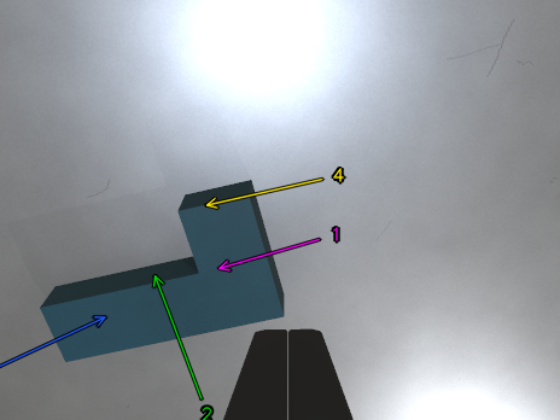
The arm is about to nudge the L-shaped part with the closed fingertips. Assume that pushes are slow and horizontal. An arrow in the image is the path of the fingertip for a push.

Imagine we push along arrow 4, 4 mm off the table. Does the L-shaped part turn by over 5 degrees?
Yes
